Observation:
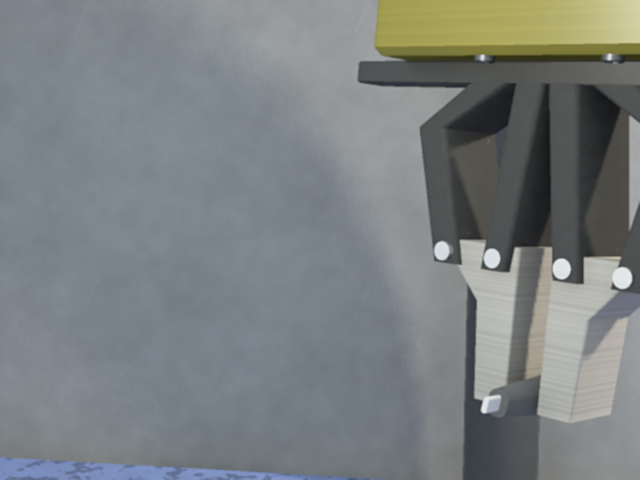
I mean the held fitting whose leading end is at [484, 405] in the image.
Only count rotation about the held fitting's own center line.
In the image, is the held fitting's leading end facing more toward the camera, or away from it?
toward
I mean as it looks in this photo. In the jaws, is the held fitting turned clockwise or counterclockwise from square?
clockwise
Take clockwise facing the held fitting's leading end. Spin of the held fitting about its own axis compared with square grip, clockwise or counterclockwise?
clockwise
